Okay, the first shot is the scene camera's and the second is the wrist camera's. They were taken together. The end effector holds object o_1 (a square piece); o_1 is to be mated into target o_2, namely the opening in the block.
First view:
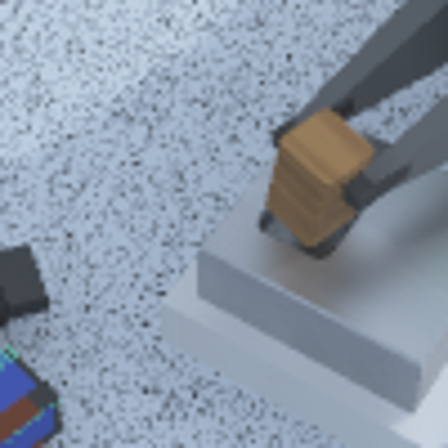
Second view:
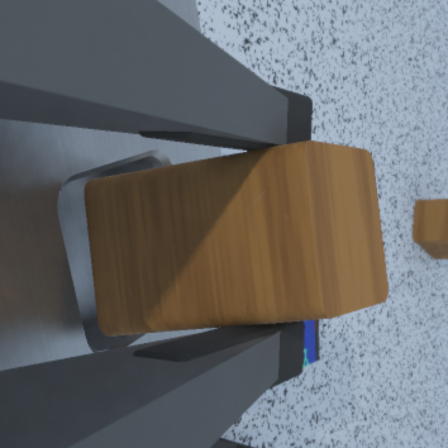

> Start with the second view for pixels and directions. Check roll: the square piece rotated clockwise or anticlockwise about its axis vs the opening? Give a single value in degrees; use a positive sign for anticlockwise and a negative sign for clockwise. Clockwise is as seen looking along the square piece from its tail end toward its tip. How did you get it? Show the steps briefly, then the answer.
Across its tip, its midline runs from (135, 180) to (151, 327)
Matched to the opening, that would run from (123, 182) to (163, 322)
So it's rolled about 15° clockwise
Final answer: -15
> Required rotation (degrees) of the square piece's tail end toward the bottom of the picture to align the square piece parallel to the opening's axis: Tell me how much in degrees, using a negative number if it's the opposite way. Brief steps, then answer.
Tip at (143, 253)
30 mm back along its center line: (316, 231)
If it were straight, that would be at (319, 252)
The difference has a component of 21.0 px toward the top of the picture
At about 7.14 px/mm, that's 21.0 / 7.14 = 2.9 mm
Its tail end leans asin(2.9 / 30) = 6° that way, so its tip points toward the bottom of the picture
Final answer: +6
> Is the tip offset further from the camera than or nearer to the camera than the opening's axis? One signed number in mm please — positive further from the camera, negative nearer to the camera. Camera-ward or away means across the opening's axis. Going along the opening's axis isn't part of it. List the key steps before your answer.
The second view: tip at (143, 253), opening at (133, 248)
The first view: tip at (310, 208), opening at (309, 216)
Let g be the gap along the axis, d the offset away from the second view's camera, and s the offset downward in the second view
s ≈ 0.8 mm
In the second view it looks 1.5 mm out along the axis: 0.78 g + 0.62 d = 1.5
In the first view it looks 2.6 mm out along the axis: 0.62 g - 0.58 d + 0.53 s = 2.6
Solving: g = 2.7 mm, d = -0.9 mm
Final answer: -0.9
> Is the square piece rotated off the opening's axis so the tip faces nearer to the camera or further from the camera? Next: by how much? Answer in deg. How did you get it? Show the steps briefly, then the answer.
Tip at (143, 253)
30 mm back along its center line: (316, 231)
If it were straight, that would be at (319, 252)
The difference has a component of 2.4 px nearer to the camera
At about 3.08 px/mm, that's 2.4 / 3.08 = 0.8 mm
Its tail end leans asin(0.8 / 30) = 2° that way, so its tip points further from the camera
Final answer: further, 2°
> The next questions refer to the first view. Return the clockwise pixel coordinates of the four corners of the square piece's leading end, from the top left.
(261, 203), (310, 169), (358, 213), (309, 249)
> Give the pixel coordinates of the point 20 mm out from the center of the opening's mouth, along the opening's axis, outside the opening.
(313, 178)
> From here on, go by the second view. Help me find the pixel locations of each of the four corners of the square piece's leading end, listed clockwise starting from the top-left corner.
(82, 178), (180, 182), (195, 317), (99, 338)
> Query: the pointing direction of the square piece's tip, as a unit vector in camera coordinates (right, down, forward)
[-0.92, 0.12, 0.38]
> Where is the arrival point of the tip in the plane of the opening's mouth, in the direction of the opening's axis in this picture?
(129, 253)
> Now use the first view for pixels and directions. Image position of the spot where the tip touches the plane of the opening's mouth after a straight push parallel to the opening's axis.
(309, 213)
